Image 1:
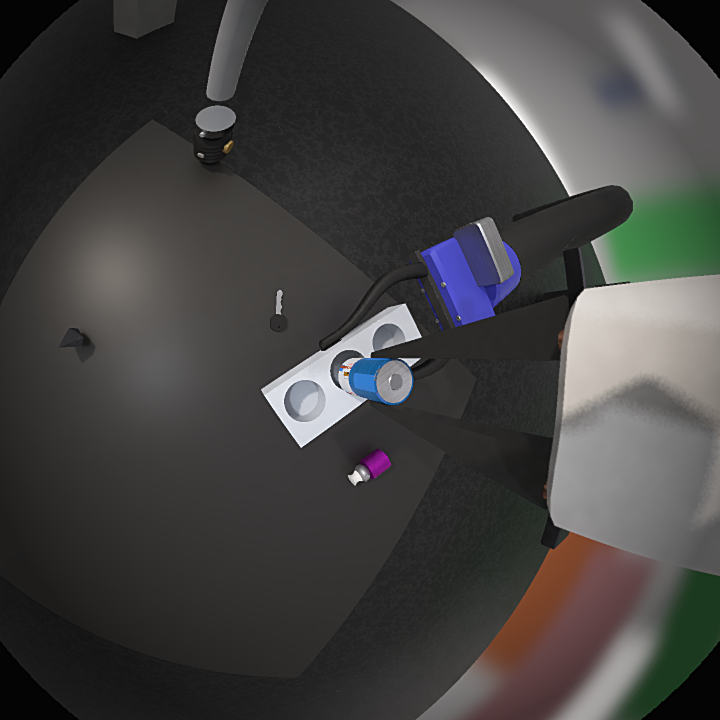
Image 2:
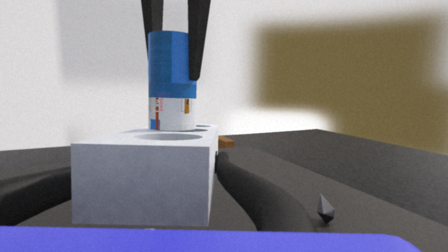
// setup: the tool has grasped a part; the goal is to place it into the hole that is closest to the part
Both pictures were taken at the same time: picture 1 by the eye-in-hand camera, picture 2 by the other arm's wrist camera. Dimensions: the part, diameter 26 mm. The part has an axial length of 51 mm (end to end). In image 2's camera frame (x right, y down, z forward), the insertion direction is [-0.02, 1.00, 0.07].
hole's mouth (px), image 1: x=349, y=370
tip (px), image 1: x=355, y=376
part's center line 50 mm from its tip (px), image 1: x=395, y=381
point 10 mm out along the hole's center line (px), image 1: x=355, y=371
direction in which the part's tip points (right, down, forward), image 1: [-0.45, -0.01, 0.89]
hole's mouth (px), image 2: x=182, y=129
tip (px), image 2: x=172, y=128
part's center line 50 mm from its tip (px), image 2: x=173, y=36
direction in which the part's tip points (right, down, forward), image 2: [-0.03, 0.99, 0.12]
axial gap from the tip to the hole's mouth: 0.7 mm
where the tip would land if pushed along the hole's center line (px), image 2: x=172, y=129
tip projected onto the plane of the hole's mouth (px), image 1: x=354, y=376
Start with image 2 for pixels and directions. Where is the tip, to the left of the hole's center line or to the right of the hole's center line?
left
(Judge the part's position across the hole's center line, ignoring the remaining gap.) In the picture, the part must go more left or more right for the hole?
More right
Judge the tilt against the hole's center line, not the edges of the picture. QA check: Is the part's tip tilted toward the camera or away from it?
The tip is tilted 2.8° away from the camera.
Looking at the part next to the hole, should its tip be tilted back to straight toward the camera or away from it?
Its tip should be tilted back toward the camera.
